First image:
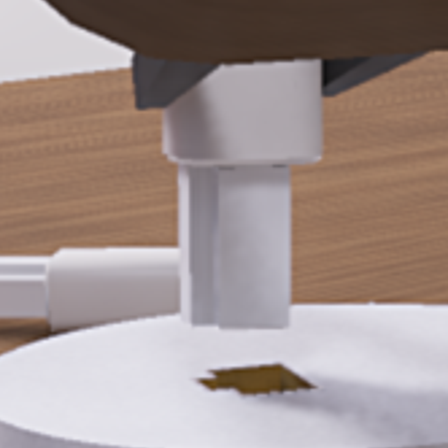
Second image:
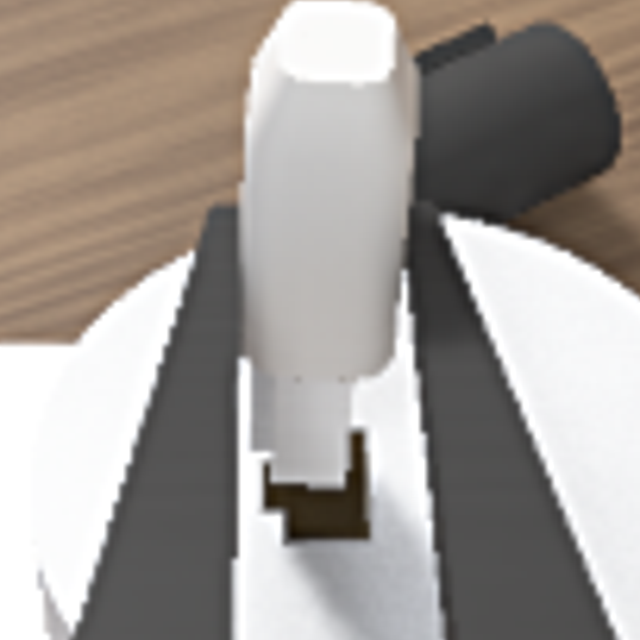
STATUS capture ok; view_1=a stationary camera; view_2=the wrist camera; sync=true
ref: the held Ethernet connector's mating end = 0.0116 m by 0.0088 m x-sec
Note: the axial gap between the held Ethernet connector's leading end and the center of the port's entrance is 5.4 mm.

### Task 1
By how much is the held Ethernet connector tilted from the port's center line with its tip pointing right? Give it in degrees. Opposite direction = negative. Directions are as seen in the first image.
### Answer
-1
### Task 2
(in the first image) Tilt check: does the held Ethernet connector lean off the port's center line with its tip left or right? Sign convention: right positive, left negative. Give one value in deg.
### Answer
-1
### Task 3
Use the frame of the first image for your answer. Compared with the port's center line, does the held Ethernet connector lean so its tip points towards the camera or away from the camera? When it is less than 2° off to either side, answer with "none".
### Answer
Towards
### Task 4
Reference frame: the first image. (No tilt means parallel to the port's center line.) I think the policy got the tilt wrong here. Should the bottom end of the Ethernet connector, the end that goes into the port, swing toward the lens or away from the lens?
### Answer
away
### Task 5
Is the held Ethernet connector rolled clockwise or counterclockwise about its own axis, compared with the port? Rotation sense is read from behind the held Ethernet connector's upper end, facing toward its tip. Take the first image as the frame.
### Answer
Clockwise
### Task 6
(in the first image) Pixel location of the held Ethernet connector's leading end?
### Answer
(243, 322)
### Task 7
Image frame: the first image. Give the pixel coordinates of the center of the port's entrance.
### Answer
(262, 379)
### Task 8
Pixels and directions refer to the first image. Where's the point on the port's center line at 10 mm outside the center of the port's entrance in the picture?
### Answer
(258, 274)
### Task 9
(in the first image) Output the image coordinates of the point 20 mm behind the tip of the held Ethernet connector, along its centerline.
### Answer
(241, 105)
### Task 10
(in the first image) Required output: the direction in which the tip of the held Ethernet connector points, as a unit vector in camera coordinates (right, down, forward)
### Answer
[0.01, 0.97, 0.23]
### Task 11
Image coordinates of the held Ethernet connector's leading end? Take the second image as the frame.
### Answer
(311, 437)
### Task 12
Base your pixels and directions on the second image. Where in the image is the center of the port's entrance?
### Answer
(326, 485)
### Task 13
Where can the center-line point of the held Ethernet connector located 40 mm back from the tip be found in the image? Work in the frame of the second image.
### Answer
(333, 90)
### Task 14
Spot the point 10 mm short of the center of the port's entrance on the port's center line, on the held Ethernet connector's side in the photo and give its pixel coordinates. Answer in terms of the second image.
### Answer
(327, 414)
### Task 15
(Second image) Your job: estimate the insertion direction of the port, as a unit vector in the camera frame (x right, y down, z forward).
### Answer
[0.00, 0.73, 0.68]
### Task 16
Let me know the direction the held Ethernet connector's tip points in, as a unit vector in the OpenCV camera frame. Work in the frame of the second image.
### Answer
[-0.04, 0.77, 0.64]
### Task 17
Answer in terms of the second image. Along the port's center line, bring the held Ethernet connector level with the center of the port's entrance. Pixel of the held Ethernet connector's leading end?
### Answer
(311, 475)
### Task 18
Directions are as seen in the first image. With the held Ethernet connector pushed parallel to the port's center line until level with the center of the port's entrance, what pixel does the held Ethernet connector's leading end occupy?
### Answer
(245, 378)
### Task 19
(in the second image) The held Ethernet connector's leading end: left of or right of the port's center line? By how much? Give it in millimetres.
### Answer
Left, 1.4 mm
